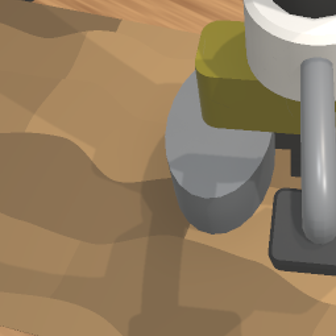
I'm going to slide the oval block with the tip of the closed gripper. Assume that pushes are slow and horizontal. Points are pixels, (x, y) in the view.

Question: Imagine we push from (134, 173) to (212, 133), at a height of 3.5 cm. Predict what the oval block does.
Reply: It slides along with almost no turn.
